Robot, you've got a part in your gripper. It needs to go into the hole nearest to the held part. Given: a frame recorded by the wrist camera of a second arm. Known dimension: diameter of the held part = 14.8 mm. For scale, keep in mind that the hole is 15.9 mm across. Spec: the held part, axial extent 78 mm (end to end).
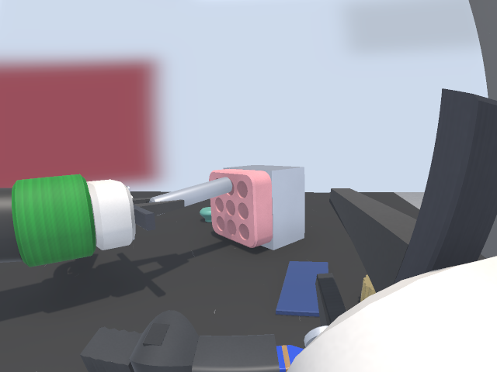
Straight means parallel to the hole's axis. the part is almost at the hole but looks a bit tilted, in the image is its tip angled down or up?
its tip is angled up.
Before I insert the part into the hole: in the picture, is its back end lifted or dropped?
Dropped
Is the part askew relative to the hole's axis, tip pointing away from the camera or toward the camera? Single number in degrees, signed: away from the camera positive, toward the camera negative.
2
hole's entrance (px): [229, 187]
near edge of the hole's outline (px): [234, 186]
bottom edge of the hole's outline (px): [230, 195]
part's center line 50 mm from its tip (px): [182, 198]
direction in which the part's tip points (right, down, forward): [0.73, -0.24, 0.64]
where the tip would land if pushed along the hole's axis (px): [231, 183]
